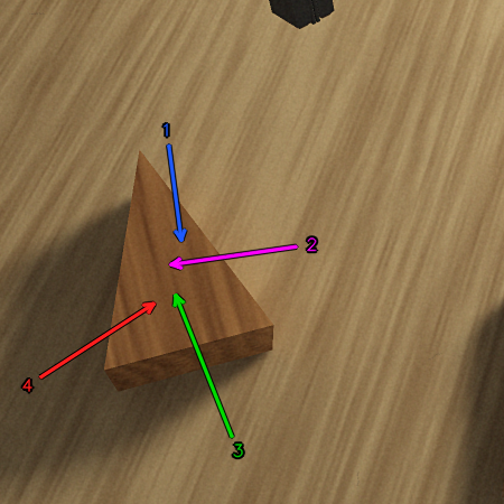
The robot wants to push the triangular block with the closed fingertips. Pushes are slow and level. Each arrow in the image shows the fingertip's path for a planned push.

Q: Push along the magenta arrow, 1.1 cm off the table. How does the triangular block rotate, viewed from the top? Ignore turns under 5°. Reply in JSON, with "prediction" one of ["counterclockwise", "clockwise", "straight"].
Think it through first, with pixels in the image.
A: The push goes from (295, 246) to (171, 264).
In the image, it goes mostly left.
The center of mass is at (175, 291).
The push's line passes above the center of mass.
Pushing left, above the center of mass, turns it counterclockwise.
Answer: {"prediction": "counterclockwise"}
